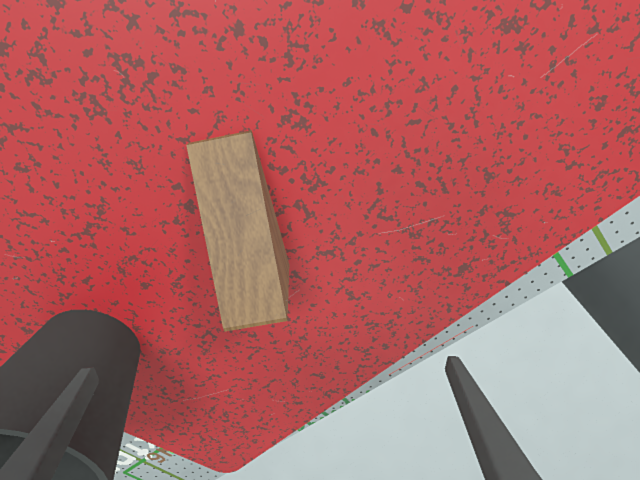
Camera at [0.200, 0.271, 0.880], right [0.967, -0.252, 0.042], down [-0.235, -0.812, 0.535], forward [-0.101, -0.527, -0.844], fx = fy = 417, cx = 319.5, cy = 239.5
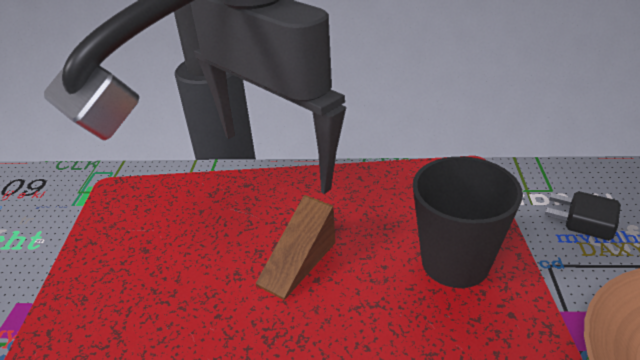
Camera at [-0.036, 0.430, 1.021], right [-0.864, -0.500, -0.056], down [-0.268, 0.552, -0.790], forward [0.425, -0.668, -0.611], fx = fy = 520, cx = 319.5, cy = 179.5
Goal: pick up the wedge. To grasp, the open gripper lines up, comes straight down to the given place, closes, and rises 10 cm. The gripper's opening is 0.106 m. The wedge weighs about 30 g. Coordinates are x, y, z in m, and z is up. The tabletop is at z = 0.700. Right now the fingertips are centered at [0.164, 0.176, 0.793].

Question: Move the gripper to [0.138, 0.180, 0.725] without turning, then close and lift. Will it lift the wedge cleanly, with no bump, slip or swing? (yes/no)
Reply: yes

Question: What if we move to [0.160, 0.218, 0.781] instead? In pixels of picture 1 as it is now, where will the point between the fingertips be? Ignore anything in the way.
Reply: [213, 239]

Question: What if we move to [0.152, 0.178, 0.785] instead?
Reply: [236, 352]
